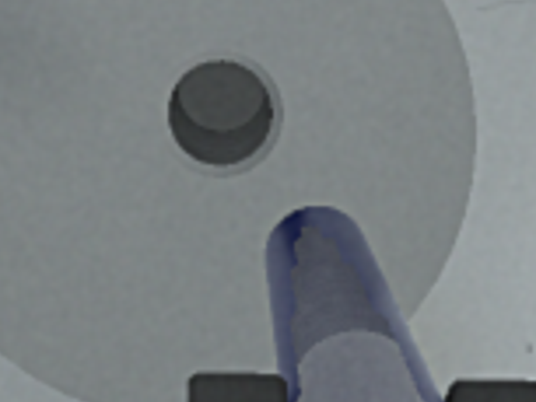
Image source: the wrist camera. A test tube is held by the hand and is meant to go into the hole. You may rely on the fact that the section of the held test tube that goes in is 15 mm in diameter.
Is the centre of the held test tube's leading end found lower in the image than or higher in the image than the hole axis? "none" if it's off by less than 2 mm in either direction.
Lower
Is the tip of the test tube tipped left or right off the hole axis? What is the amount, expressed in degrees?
0°
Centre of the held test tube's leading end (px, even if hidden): (315, 254)
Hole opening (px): (220, 115)
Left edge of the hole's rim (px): (167, 115)
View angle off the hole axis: 8°
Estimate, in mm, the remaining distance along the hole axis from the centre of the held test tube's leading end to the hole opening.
Hard to tell when looking along the axis: roughly 21 to 41 mm. A look from the side would help.
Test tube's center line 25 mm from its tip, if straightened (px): (331, 308)
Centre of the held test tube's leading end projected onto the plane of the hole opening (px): (299, 198)
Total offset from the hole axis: 20.2 mm
